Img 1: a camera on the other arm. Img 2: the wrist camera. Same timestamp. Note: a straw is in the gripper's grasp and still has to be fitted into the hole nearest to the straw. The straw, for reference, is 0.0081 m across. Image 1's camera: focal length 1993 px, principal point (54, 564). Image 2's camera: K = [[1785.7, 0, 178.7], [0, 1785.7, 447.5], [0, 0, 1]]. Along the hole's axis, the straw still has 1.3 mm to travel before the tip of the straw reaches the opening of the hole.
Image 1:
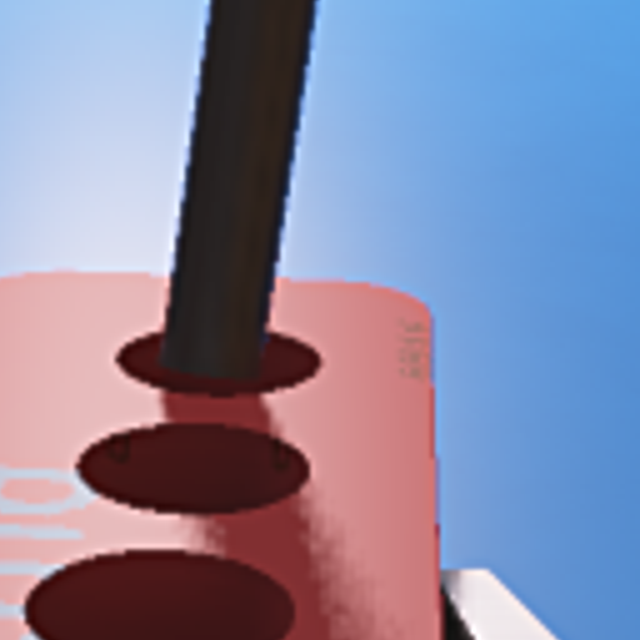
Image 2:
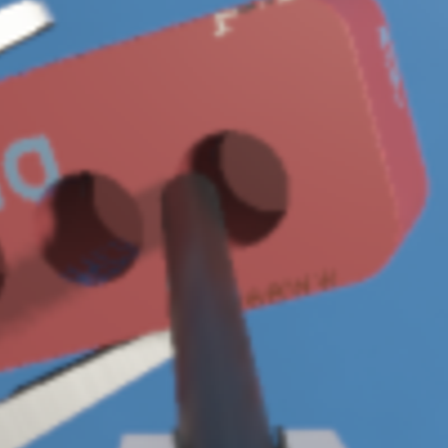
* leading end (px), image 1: (209, 370)
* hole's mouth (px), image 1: (218, 359)
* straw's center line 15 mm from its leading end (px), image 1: (238, 175)
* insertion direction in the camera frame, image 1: [0.01, 0.90, 0.44]
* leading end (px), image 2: (188, 200)
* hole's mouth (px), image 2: (231, 190)
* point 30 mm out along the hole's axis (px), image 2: (178, 230)
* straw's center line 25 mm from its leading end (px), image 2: (195, 241)
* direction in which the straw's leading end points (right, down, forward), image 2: [-0.03, -0.34, 0.94]
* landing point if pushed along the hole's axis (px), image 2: (191, 199)
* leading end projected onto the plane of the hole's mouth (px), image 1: (208, 385)

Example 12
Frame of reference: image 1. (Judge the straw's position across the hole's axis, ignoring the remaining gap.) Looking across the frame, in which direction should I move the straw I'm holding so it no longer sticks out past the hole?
To the right.

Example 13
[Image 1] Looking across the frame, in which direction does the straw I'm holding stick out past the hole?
To the left.

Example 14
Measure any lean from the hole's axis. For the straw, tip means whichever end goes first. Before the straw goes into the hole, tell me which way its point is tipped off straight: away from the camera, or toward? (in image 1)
Toward

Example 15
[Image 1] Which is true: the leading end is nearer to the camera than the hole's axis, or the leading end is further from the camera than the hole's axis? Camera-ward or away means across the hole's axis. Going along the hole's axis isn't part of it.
nearer

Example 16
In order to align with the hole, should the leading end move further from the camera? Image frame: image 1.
yes

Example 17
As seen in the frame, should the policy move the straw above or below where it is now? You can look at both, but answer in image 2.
Above

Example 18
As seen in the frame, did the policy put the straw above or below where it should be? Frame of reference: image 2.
Below
